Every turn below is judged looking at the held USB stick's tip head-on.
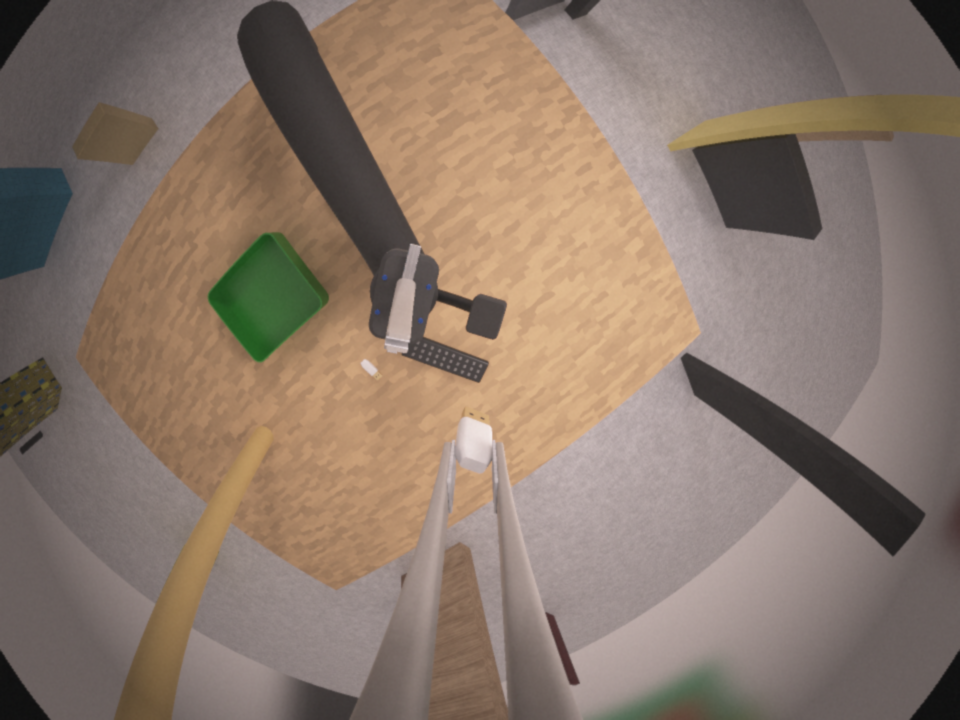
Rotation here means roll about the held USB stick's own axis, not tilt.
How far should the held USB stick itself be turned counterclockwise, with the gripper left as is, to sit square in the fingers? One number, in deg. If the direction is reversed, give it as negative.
-24
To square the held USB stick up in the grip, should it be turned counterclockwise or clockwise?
Clockwise
